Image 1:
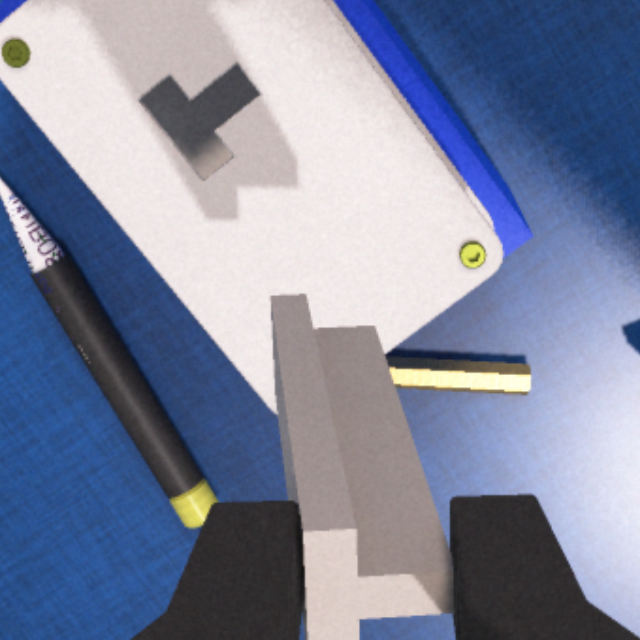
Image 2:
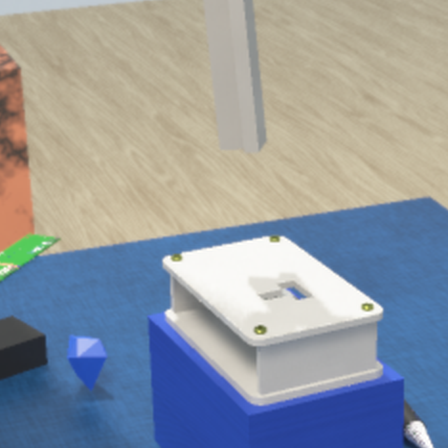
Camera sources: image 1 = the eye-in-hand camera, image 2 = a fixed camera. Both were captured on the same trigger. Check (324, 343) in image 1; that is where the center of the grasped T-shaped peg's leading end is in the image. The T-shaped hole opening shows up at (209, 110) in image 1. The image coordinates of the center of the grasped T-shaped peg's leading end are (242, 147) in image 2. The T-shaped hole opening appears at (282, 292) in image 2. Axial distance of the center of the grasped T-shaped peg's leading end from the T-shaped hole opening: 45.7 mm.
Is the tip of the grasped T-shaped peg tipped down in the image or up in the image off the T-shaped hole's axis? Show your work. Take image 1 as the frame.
Tip at (324, 343)
50 mm back along its center line: (349, 455)
If it were straight, that would be at (316, 442)
The difference has a component of 13.6 px down in the image
At about 7.23 px/mm, that's 13.6 / 7.23 = 1.9 mm
Its rear end leans asin(1.9 / 50) = 2° that way, so its tip points up in the image
Final answer: Up

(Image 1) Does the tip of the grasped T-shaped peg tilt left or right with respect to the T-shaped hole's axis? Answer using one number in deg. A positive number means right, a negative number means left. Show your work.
Tip at (324, 343)
50 mm back along its center line: (349, 455)
If it were straight, that would be at (316, 442)
The difference has a component of 32.4 px right
At about 7.62 px/mm, that's 32.4 / 7.62 = 4.3 mm
Its rear end leans asin(4.3 / 50) = 5° that way, so its tip points left
Final answer: -5

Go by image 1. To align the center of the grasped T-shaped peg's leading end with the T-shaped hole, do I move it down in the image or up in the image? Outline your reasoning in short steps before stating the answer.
Tip at (324, 343), T-shaped hole at (209, 110)
Gap along the axis ≈ 45.7 mm
Pushed straight in, it lands at (328, 278)
Its miss has a component of 168.2 px down in the image
Scale that way ≈ 5.54 px/mm
Offset = 168.2 / 5.54 = 30.4 mm
Final answer: Up

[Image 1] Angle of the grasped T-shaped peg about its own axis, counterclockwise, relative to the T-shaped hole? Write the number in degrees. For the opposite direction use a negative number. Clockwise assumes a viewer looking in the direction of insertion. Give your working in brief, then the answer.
Across its tip, its midline runs from (272, 345) to (375, 340)
Matched to the T-shaped hole, that would run from (283, 373) to (364, 311)
So it's rolled about 36° clockwise
Final answer: -36
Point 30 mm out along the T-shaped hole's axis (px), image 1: (193, 134)
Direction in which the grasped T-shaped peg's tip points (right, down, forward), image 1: [-0.10, -0.40, 0.91]
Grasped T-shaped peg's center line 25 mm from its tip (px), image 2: (235, 83)
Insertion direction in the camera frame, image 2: [0.03, 0.92, 0.38]
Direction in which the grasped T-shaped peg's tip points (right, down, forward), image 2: [0.10, 0.94, 0.33]
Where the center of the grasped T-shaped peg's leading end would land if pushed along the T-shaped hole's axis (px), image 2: (245, 258)
